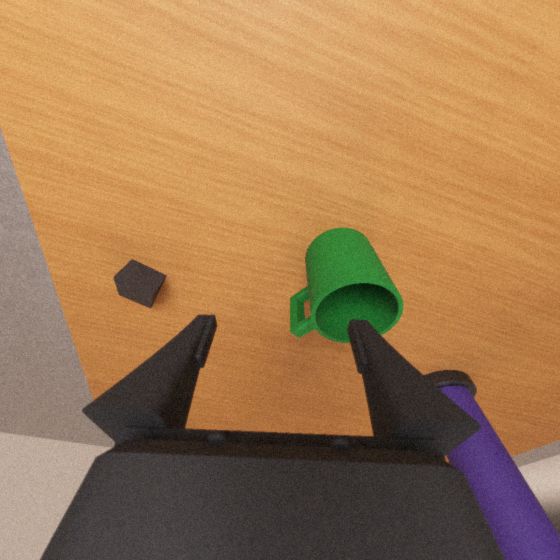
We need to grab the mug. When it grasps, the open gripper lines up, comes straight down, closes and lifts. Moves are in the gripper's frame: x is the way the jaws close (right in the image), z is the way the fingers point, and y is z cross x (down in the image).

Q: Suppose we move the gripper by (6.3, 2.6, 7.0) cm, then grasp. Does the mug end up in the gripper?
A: No.

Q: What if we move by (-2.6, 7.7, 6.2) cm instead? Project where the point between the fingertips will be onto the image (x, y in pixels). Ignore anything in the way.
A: (253, 327)

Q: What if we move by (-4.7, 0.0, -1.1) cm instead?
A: (179, 336)

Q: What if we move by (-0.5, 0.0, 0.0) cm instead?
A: (271, 321)

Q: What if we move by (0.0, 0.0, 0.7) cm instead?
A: (282, 312)

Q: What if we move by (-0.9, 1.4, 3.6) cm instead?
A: (269, 295)

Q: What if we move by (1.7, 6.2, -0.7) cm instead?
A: (307, 398)

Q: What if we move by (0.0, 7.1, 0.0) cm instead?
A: (279, 393)
